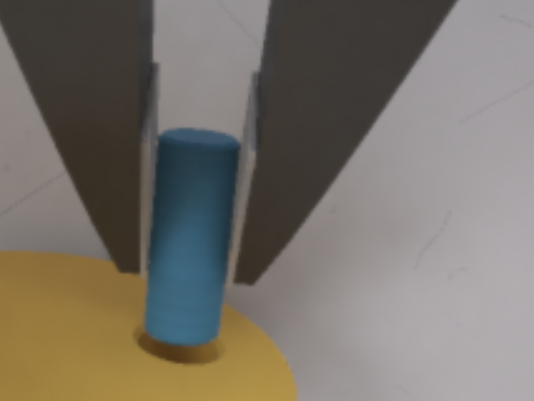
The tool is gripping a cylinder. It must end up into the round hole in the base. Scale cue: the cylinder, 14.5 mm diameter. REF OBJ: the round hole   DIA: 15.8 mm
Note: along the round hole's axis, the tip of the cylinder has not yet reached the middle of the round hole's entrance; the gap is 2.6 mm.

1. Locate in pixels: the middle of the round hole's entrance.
(179,341)
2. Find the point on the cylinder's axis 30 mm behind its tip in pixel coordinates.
(195,179)
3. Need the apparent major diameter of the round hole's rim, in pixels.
81 px
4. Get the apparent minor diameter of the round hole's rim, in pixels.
36 px
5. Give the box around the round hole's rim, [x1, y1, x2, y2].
[138, 322, 218, 361]
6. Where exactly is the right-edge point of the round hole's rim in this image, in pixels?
(219,349)
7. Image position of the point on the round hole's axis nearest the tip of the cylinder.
(181,329)
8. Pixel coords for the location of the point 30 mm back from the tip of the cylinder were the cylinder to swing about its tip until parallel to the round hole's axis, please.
(210,183)
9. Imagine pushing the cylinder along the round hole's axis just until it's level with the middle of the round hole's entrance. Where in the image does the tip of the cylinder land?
(178,343)
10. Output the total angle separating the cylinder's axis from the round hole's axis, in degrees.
5°
